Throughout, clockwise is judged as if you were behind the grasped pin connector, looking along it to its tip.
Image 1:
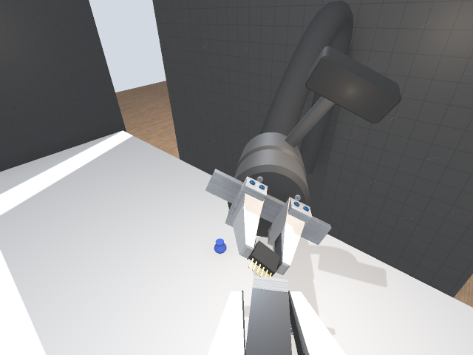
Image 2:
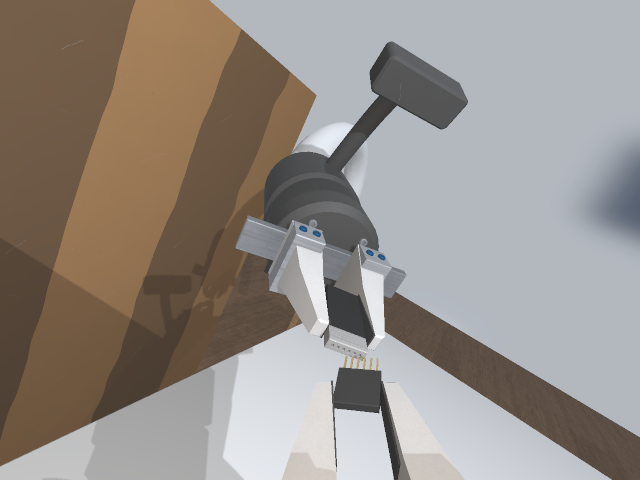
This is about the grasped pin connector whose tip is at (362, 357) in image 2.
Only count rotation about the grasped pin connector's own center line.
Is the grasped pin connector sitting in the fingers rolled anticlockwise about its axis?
yes
